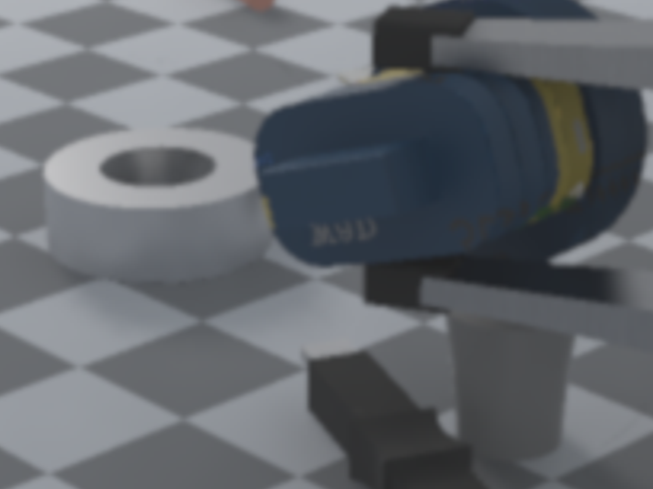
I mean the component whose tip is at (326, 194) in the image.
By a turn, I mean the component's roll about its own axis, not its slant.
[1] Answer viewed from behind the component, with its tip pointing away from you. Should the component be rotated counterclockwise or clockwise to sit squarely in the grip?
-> counterclockwise
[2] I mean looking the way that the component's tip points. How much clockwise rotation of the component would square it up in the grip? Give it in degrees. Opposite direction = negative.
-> -19.3
